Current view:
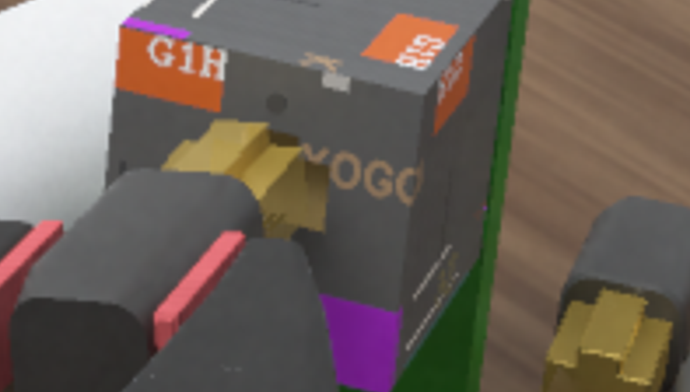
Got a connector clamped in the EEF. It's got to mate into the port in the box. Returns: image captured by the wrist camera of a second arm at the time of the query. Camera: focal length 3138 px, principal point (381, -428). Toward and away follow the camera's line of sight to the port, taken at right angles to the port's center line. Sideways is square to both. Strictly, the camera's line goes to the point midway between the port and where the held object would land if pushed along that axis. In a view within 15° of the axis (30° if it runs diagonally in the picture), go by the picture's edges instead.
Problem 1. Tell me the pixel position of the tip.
(247, 176)
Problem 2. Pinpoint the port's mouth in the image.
(268, 184)
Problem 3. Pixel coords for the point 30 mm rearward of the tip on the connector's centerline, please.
(126, 314)
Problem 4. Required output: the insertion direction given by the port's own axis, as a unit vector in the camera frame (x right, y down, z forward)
[0.30, -0.21, 0.93]
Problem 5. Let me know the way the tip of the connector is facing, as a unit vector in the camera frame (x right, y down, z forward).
[0.30, -0.21, 0.93]
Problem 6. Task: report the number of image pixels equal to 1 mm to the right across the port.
10.6
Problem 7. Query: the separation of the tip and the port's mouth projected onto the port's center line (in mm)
4.5 mm
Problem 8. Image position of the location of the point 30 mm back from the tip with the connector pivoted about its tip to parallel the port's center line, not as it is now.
(126, 314)
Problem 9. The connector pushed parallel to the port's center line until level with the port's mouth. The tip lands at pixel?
(264, 157)
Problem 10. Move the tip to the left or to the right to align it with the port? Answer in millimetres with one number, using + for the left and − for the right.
-1.9
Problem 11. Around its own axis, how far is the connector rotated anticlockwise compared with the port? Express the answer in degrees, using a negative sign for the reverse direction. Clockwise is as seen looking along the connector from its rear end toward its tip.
11
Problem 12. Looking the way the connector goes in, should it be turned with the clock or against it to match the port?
With it
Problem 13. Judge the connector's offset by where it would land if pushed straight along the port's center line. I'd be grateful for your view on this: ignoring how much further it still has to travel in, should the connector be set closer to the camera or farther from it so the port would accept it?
farther
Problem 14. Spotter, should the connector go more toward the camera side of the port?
No
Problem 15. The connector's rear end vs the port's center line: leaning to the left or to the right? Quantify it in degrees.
0°
